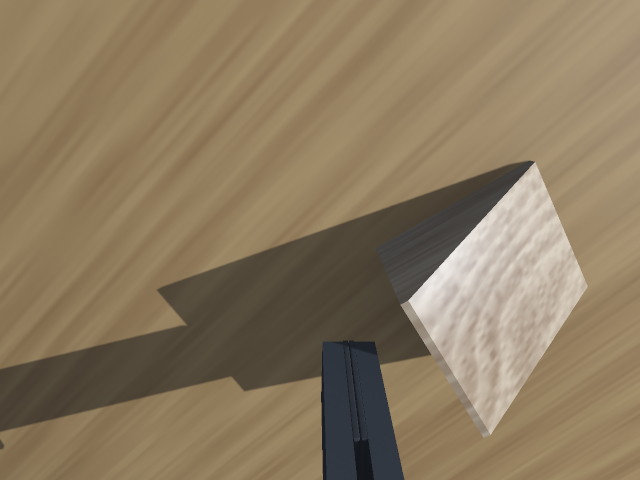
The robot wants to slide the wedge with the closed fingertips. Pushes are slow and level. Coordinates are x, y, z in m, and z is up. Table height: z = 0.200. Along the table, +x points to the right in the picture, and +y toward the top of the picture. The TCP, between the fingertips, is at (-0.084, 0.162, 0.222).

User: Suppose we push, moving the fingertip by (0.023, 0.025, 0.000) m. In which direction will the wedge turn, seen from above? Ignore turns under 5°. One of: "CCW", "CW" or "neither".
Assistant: CW

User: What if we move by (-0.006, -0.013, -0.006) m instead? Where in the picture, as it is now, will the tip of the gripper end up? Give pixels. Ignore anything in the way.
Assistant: (324, 391)

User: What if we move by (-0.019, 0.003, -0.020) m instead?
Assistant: (282, 321)
